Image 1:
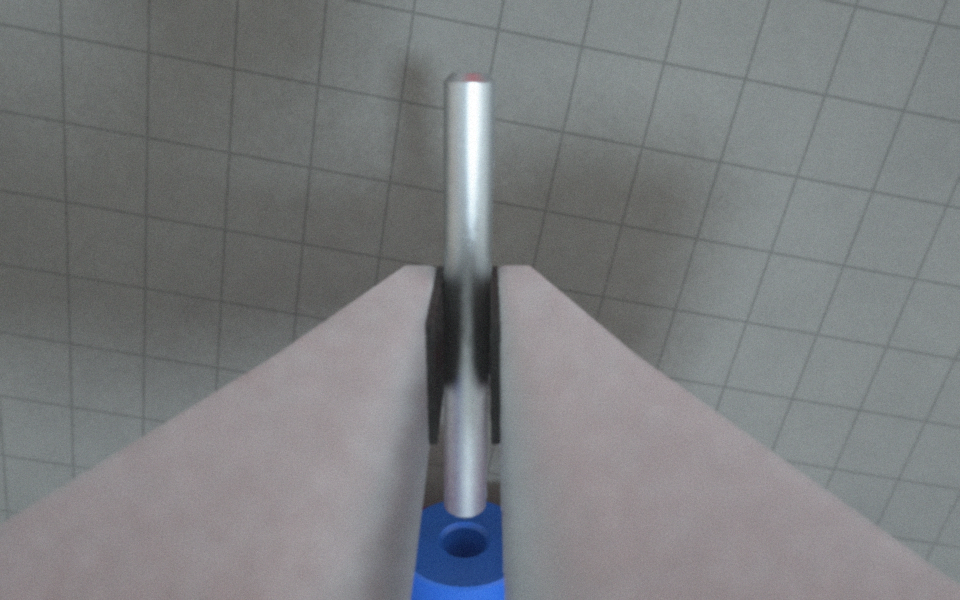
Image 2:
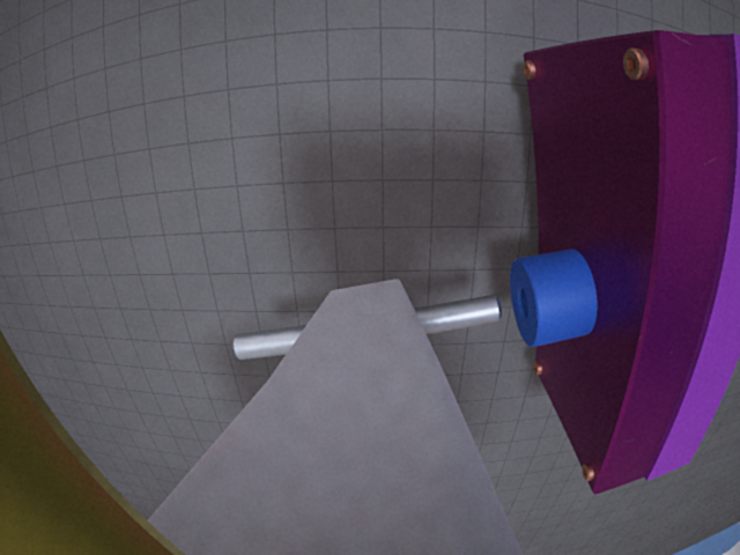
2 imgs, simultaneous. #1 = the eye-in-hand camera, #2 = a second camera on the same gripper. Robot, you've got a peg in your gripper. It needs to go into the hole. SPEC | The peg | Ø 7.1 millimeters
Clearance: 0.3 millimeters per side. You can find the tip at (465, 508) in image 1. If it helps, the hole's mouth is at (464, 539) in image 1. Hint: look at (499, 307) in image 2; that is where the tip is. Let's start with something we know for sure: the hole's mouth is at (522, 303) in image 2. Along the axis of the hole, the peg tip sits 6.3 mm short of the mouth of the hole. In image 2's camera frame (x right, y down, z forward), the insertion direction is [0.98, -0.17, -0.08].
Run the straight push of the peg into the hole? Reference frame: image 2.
Yes. It's lined up and straight, so push it straight in.
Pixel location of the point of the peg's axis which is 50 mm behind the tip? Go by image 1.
(468, 220)
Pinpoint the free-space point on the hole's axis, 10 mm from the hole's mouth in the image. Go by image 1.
(465, 490)
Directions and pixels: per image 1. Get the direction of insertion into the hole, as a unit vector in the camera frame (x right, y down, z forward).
[-0.02, 0.94, 0.35]
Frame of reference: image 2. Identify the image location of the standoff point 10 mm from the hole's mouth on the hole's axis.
(485, 310)
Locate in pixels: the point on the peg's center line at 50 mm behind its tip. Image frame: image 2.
(305, 338)
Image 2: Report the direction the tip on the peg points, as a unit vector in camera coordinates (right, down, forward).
[0.98, -0.16, -0.08]
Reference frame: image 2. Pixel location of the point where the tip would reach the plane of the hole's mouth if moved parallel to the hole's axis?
(522, 303)
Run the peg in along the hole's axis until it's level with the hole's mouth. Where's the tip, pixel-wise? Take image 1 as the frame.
(464, 539)
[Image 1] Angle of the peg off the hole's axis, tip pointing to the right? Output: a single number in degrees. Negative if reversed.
0
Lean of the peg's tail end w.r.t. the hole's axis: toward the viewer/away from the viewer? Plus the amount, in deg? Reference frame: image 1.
0 degrees
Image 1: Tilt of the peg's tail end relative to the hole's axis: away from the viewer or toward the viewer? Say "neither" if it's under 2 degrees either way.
neither
